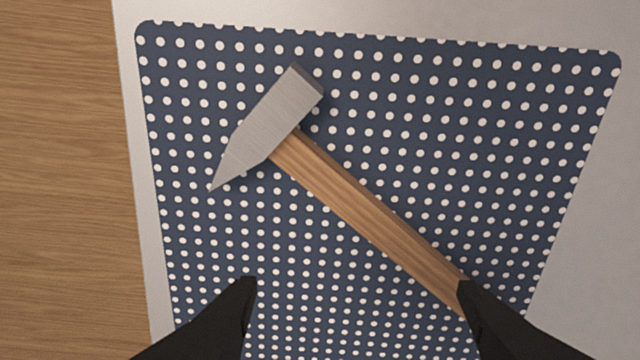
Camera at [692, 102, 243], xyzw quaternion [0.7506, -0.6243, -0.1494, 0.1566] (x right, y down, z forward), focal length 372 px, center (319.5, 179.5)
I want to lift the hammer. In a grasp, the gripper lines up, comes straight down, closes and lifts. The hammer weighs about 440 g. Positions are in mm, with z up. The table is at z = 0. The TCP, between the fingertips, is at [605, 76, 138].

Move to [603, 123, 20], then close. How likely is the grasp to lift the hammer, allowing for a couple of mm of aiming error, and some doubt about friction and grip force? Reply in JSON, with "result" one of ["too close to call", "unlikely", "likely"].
{"result": "too close to call"}

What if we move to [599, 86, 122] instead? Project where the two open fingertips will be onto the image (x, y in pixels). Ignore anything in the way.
[238, 265] and [415, 269]

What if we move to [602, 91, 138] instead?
[214, 283] and [412, 287]

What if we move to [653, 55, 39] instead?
[336, 101] and [467, 101]

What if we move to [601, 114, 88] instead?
[196, 208] and [344, 210]

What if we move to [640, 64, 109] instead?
[311, 170] and [493, 172]

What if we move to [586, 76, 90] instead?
[270, 247] and [414, 250]

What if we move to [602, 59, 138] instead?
[302, 298] and [499, 302]
